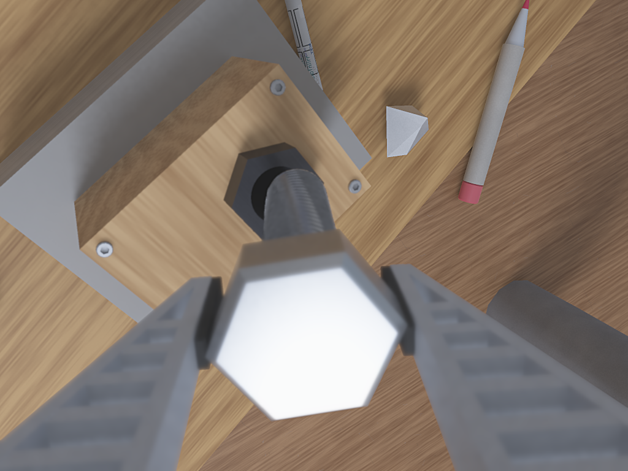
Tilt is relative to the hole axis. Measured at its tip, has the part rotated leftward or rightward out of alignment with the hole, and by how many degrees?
Rightward, 21°
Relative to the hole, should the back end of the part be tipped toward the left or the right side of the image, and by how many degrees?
Toward the right side, 21 degrees
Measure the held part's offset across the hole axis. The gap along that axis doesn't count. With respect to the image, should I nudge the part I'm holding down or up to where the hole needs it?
down
